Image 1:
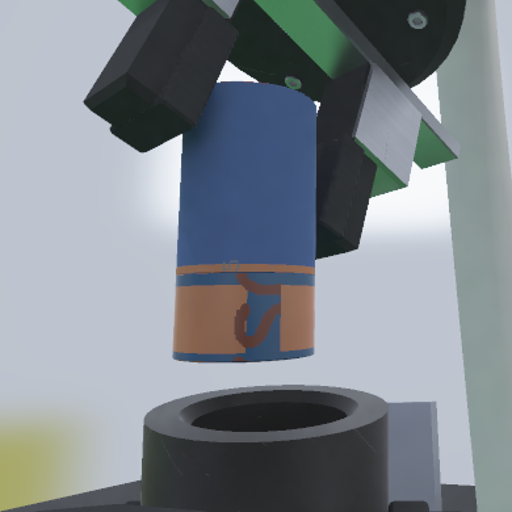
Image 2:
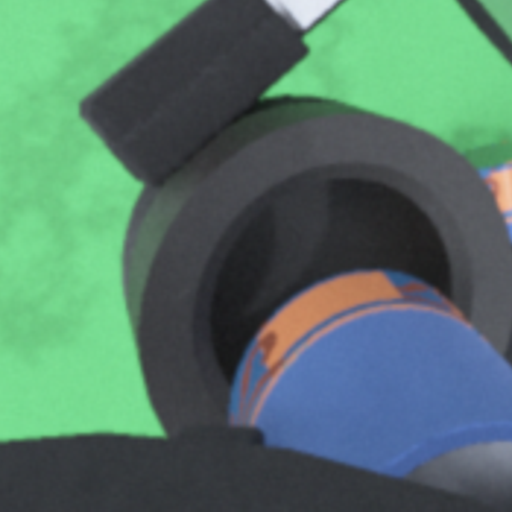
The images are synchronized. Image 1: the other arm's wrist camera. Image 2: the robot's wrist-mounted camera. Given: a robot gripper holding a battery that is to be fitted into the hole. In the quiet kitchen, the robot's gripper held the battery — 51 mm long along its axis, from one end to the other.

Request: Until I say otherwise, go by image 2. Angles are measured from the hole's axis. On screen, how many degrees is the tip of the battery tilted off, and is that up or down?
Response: 2°, up

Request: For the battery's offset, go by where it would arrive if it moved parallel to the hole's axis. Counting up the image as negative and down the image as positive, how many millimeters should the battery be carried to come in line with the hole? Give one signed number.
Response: -7.7 mm

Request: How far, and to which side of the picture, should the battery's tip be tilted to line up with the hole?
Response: 2° to the left

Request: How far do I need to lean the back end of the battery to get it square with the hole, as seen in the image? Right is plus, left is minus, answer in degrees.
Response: 2°
